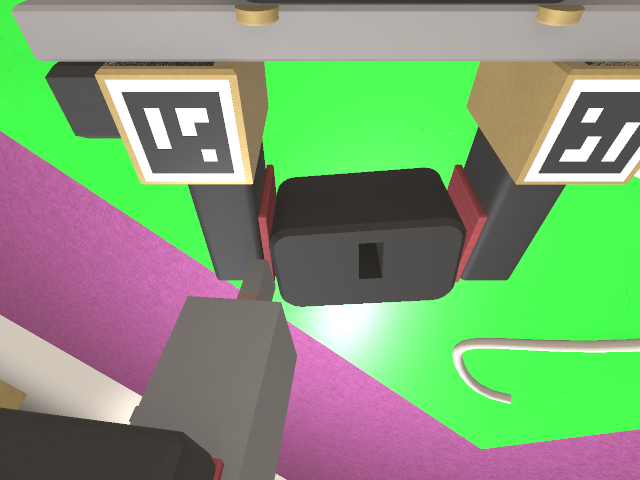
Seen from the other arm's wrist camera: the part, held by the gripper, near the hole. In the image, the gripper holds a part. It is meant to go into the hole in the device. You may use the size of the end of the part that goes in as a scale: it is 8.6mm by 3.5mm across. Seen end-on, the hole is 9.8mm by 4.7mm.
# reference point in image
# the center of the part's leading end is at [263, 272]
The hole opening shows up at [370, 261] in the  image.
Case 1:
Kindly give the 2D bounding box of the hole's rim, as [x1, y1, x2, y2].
[358, 242, 383, 279]
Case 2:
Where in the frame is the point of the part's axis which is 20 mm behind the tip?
[235, 368]
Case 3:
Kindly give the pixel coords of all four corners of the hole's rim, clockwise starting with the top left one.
[358, 243], [383, 242], [382, 277], [359, 279]
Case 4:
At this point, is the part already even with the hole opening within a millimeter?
yes
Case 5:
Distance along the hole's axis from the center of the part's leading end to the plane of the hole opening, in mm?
0.8 mm
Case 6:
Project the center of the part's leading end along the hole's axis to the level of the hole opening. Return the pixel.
[264, 269]
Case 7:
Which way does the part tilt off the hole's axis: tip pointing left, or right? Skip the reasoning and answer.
right
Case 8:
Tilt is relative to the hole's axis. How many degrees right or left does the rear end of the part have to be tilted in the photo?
8° right.
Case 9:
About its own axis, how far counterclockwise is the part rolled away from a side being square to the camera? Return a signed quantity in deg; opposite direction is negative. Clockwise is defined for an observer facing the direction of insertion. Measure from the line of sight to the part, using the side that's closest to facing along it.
22
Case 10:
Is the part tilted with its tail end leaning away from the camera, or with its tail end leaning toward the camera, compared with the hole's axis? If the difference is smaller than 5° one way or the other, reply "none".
away
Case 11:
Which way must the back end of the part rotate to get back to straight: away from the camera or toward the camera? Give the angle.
Toward the camera, 7°
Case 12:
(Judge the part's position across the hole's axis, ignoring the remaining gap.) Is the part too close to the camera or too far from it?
Too far
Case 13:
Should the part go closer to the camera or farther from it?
Closer
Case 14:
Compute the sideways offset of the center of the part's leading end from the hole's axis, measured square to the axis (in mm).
21.6
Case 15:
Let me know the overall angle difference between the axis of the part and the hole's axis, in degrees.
10
